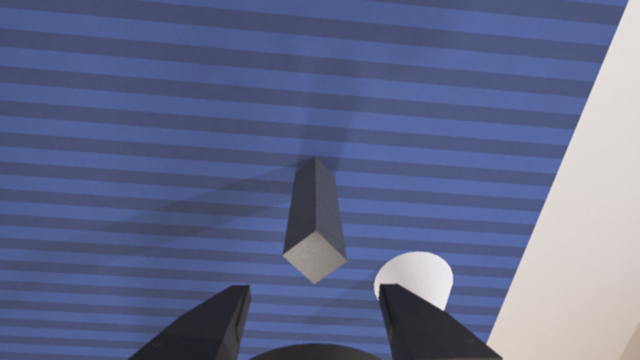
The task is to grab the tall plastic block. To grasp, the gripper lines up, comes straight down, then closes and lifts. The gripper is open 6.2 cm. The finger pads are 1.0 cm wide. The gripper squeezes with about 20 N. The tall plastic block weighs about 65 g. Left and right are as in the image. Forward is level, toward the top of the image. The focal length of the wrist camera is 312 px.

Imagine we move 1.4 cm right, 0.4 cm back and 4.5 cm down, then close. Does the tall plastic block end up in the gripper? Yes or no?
No
